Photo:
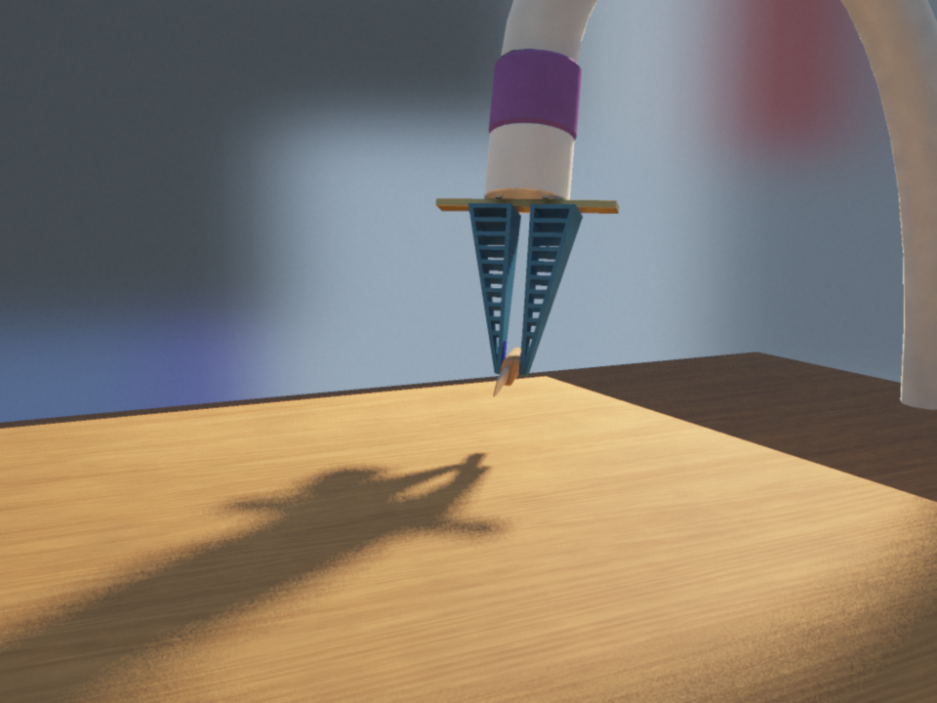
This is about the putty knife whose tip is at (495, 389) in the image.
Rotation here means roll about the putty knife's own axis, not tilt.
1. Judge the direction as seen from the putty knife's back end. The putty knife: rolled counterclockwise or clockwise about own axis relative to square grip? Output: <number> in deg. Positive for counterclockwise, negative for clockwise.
12
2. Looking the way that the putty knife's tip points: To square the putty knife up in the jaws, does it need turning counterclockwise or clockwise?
clockwise
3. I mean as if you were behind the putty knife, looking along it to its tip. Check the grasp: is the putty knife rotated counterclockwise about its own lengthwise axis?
yes
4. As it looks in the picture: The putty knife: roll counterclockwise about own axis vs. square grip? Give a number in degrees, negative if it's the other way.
-12
